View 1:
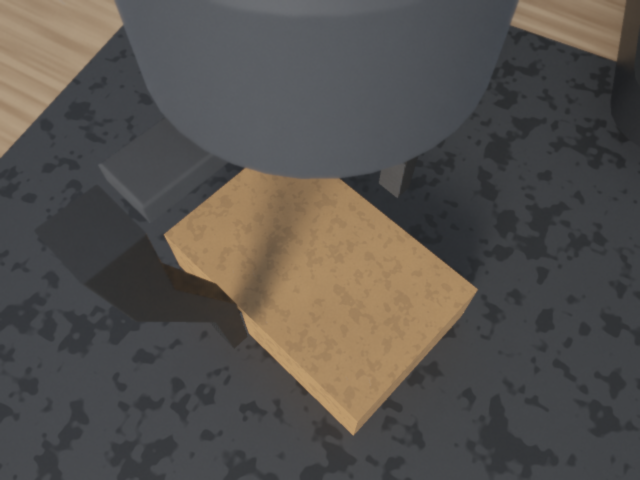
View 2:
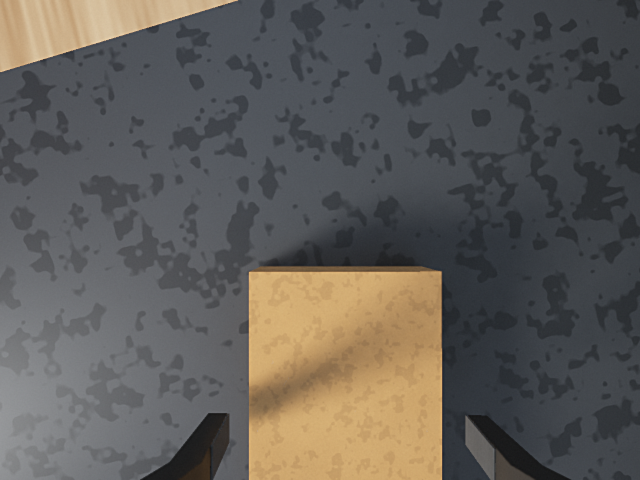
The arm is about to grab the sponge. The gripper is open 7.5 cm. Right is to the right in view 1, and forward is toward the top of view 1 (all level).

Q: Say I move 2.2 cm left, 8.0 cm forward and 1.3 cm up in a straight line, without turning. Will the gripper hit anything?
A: No.
